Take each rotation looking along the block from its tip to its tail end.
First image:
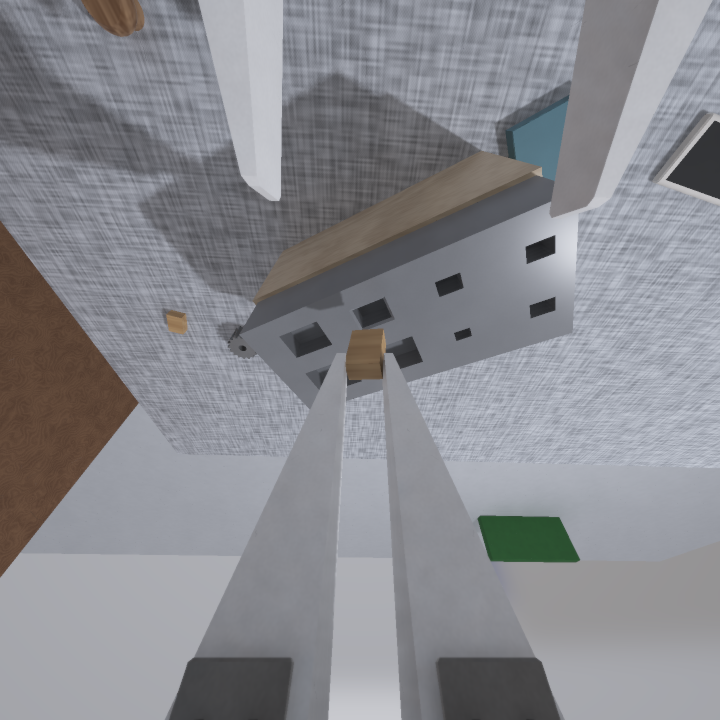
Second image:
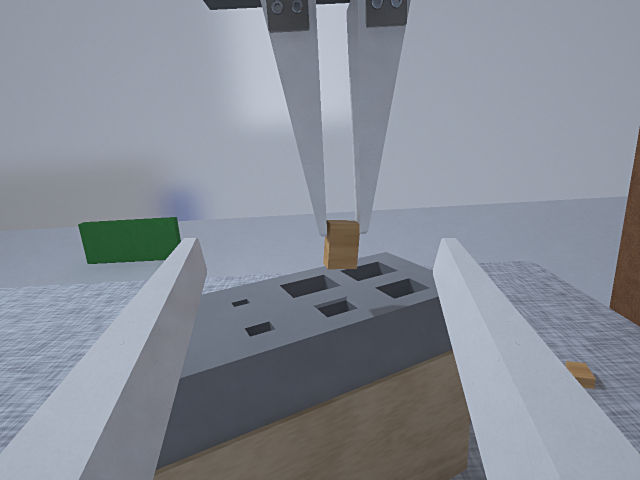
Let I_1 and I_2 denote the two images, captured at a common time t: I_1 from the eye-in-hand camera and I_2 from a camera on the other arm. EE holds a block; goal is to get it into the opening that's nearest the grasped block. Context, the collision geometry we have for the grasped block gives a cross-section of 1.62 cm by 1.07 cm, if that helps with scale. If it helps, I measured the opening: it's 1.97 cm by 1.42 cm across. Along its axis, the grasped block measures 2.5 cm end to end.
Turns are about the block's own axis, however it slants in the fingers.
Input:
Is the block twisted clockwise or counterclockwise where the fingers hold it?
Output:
Clockwise
